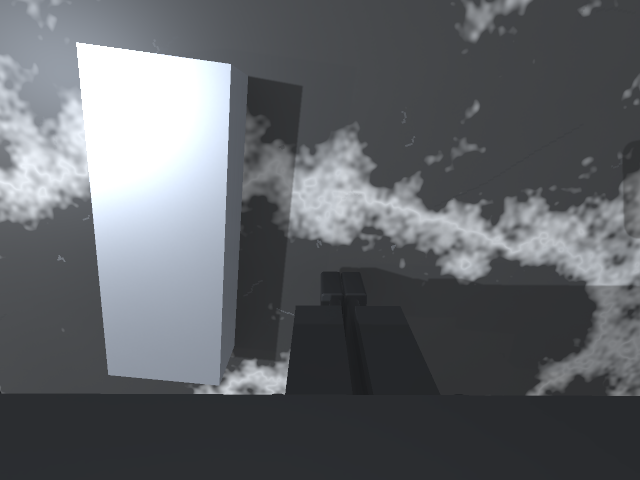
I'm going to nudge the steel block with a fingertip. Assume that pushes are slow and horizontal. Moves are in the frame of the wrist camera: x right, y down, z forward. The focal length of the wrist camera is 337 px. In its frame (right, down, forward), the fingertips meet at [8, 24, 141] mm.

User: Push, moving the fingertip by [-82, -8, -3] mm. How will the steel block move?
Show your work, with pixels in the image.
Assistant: The push goes from [339, 296] to [140, 278].
In the image, it goes mostly left.
The center of mass is at [175, 232].
The push's line passes below the center of mass.
Pushing left, below the center of mass, turns it clockwise.
Answer: It slides, and turns clockwise by about 35° (seen from above).
